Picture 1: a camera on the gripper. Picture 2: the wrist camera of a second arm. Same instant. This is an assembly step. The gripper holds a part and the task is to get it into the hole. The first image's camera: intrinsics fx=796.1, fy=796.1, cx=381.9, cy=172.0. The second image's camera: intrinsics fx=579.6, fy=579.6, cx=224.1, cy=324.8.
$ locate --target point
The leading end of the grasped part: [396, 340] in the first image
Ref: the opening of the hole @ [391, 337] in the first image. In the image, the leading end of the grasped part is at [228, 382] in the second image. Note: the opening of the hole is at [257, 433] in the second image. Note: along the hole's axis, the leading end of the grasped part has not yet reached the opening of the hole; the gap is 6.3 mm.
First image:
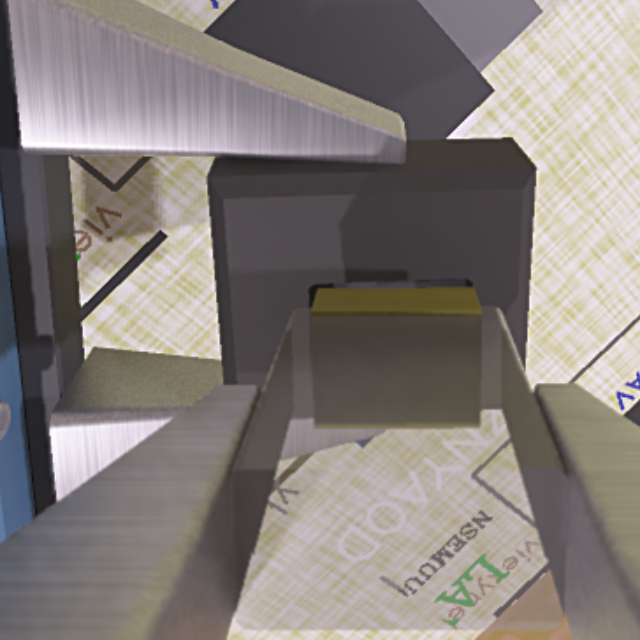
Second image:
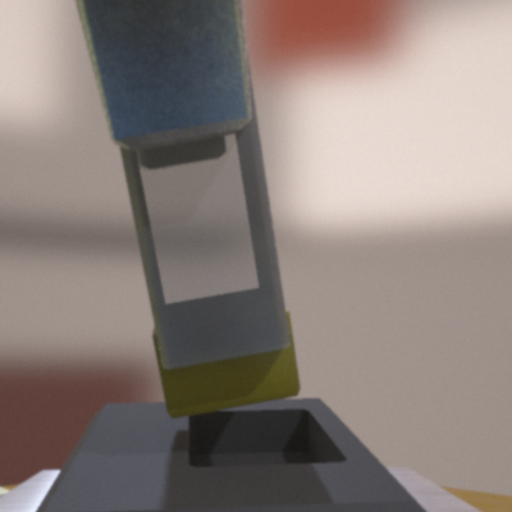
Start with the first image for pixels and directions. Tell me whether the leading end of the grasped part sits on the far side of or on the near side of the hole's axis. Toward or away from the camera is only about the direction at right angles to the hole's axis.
near side

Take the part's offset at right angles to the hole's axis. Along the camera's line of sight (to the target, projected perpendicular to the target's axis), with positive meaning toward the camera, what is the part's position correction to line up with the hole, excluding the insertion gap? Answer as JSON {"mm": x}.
{"mm": -3}

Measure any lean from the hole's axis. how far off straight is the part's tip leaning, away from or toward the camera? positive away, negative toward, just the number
+10°

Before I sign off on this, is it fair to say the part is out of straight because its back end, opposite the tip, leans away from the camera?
No

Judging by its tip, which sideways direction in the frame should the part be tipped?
Left

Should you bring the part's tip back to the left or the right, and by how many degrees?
The left, 3°

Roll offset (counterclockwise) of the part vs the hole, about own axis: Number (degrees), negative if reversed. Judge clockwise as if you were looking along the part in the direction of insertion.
0

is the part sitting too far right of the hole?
yes

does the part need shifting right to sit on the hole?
no
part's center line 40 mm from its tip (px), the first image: [398, 542]
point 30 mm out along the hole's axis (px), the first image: [416, 497]
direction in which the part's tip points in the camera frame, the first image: [0.01, -0.16, 0.99]
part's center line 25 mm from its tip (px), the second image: [191, 167]
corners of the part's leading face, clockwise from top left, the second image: [175, 371], [272, 354], [297, 396], [172, 418]
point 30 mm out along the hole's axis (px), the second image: [255, 178]
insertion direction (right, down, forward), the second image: [0.01, 0.99, 0.11]
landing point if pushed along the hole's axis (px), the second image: [229, 433]
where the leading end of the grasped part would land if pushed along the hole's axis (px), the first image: [392, 315]
